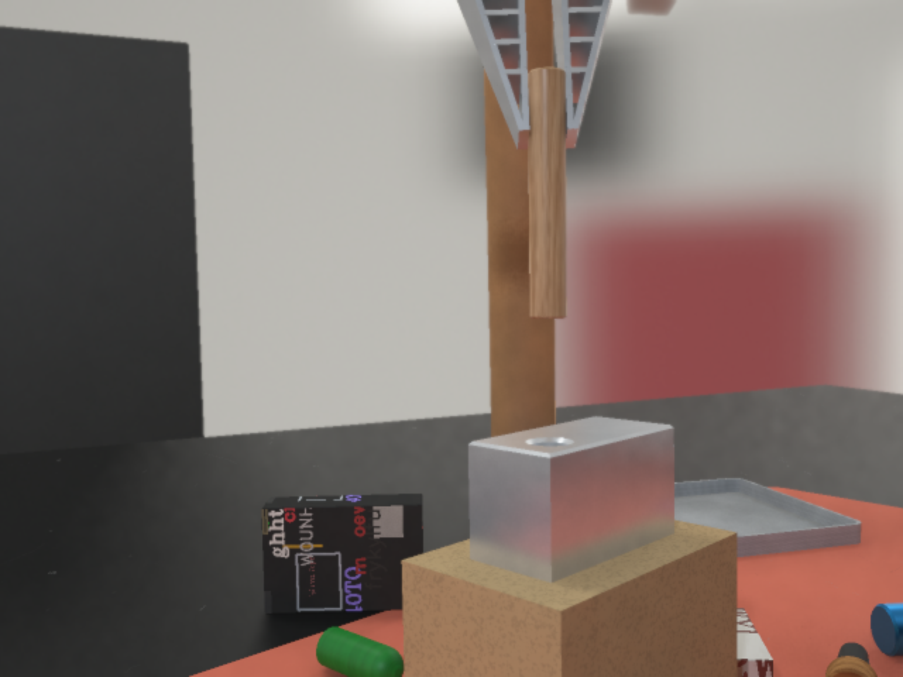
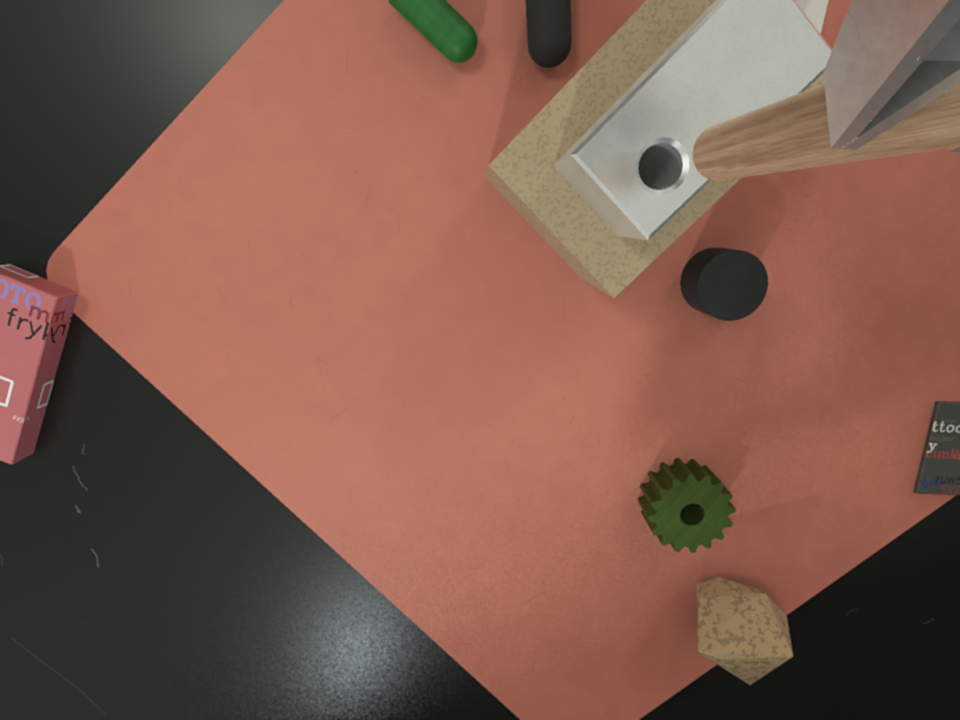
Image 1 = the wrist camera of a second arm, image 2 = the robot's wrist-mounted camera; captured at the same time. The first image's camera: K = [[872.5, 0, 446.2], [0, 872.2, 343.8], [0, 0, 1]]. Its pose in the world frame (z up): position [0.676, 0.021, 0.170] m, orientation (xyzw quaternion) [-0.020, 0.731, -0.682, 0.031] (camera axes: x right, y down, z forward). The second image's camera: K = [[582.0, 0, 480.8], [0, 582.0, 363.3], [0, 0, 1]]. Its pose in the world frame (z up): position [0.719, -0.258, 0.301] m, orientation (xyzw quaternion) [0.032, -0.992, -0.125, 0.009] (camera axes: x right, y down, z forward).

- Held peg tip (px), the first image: [548, 318]
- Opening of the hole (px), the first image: [549, 441]
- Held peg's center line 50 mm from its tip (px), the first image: [547, 169]
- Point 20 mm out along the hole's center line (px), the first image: [549, 383]
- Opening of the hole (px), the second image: [661, 166]
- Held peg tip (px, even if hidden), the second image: [717, 152]
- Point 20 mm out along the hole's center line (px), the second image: [684, 160]
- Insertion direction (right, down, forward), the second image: [-0.01, -0.25, 0.97]
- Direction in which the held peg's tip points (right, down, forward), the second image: [-0.01, -0.25, 0.97]
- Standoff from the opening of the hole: 42 mm
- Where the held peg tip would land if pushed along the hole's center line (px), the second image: [661, 167]
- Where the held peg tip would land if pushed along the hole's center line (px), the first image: [549, 441]
